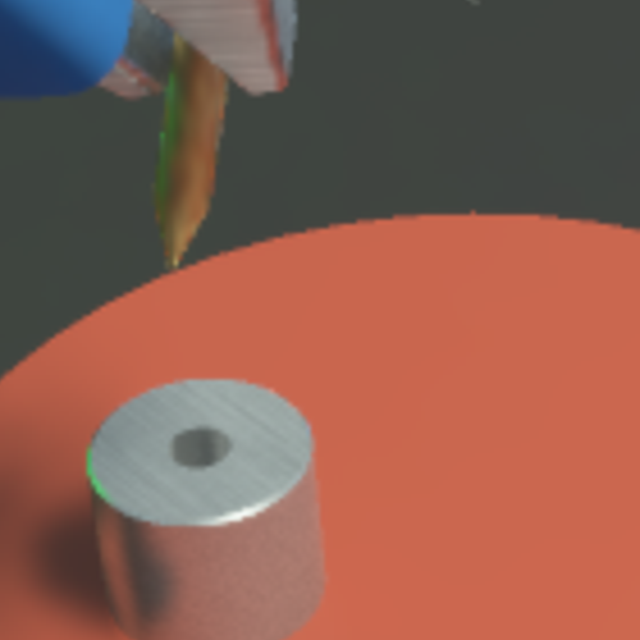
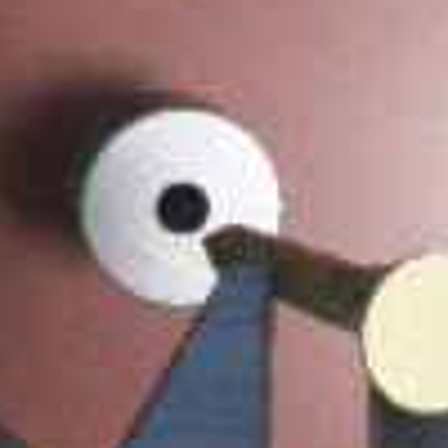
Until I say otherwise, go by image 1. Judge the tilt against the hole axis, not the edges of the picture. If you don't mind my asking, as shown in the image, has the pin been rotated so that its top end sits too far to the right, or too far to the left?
Its top end sits 12° too far to the right.
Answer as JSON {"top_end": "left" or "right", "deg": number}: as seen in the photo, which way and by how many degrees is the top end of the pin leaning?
{"top_end": "right", "deg": 12}
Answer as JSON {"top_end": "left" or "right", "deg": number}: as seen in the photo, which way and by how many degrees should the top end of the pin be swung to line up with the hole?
{"top_end": "left", "deg": 12}
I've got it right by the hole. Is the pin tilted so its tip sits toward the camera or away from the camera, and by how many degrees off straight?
Tip away from the camera, 4°
